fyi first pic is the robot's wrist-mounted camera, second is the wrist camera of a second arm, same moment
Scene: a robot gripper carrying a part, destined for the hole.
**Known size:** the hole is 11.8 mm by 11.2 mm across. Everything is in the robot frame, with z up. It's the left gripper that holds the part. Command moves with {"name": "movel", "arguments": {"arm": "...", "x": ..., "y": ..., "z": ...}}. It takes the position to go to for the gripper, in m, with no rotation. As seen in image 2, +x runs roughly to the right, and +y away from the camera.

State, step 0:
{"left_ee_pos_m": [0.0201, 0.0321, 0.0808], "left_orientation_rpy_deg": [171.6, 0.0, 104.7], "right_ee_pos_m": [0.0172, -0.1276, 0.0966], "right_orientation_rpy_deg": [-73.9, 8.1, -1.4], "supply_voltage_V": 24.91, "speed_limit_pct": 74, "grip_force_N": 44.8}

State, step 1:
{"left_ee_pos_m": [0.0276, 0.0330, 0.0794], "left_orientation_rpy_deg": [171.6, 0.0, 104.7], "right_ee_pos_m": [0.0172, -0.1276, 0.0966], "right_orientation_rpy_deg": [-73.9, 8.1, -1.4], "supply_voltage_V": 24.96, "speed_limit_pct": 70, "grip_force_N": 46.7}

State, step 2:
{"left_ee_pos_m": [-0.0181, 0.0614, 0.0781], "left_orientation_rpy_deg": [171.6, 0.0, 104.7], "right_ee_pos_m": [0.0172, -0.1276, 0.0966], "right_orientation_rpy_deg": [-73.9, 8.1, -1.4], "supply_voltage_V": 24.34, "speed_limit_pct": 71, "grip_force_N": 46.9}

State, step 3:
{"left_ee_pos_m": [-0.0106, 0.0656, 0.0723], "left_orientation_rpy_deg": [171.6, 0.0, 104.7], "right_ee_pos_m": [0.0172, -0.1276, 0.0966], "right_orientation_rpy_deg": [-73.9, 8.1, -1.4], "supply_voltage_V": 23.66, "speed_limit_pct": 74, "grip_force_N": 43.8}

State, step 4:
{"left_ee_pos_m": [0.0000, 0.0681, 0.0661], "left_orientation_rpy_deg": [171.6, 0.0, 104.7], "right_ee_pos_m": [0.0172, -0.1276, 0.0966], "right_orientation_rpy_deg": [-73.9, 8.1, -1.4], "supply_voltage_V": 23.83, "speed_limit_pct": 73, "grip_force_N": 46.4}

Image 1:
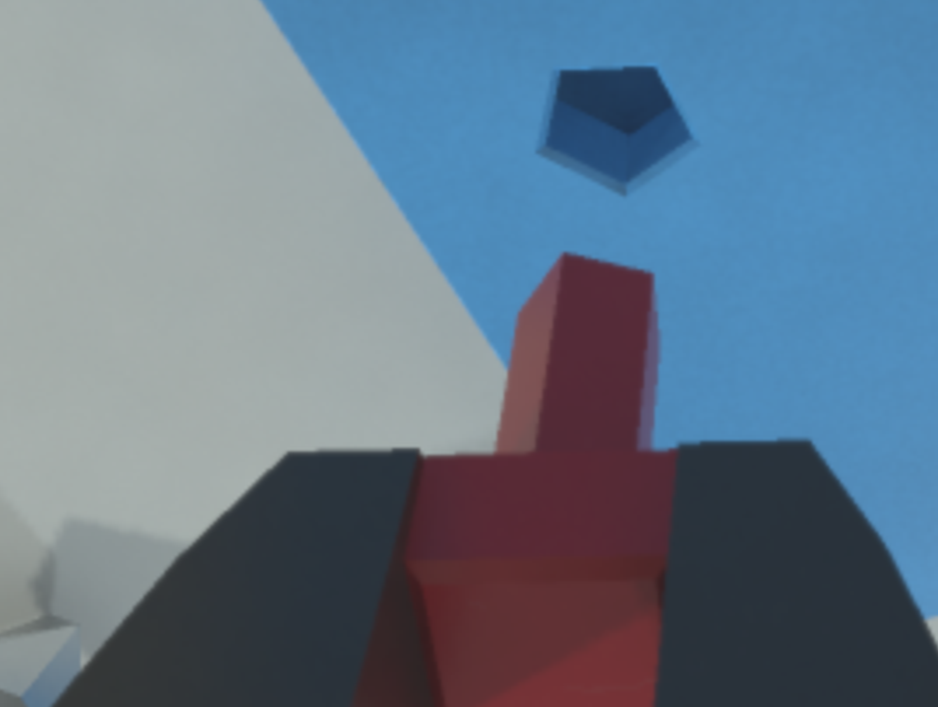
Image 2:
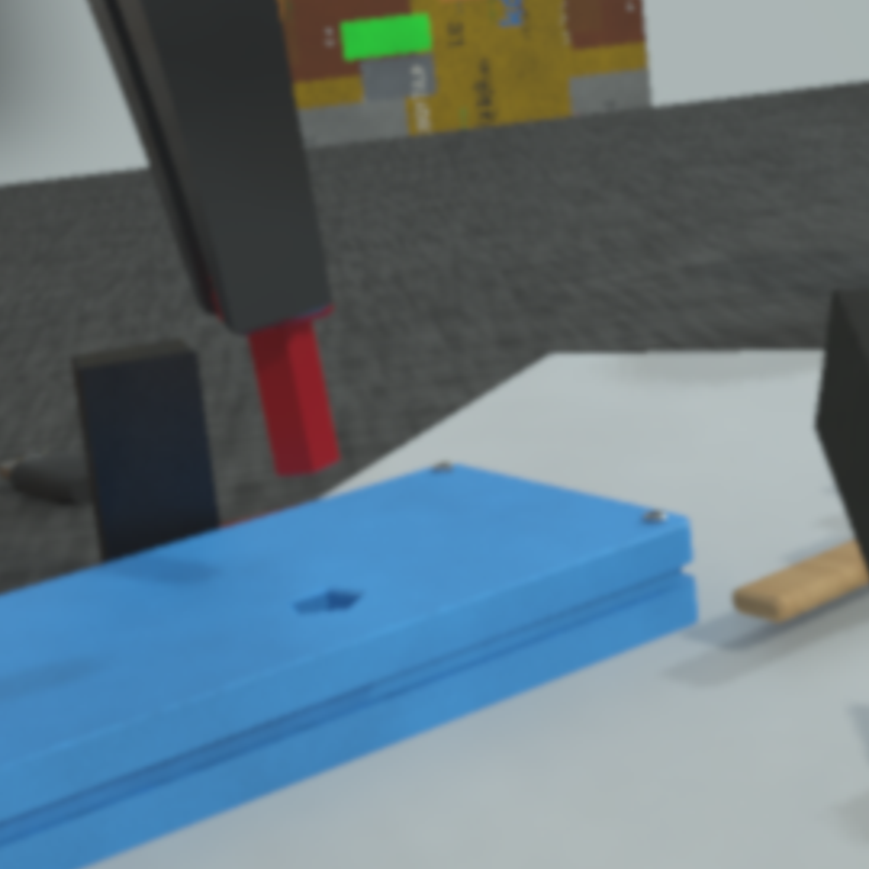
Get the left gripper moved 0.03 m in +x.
{"name": "movel", "arguments": {"arm": "left", "x": 0.0300, "y": 0.0681, "z": 0.0661}}
